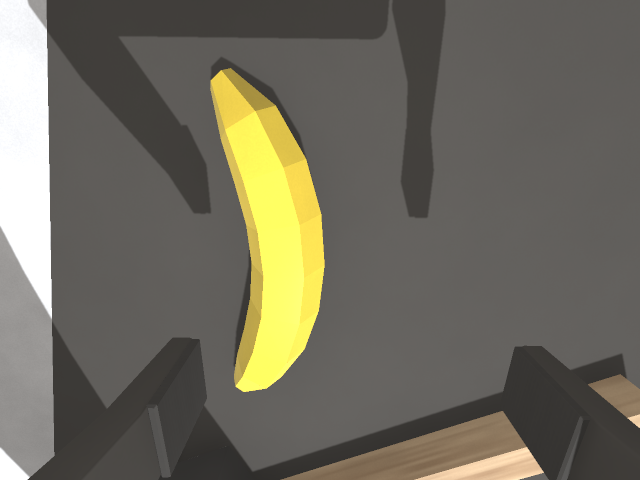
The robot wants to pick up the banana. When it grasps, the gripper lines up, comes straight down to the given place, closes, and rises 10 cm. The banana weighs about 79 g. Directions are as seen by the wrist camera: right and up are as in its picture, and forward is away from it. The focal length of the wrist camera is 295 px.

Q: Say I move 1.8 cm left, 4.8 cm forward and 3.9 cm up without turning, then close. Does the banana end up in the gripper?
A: Yes
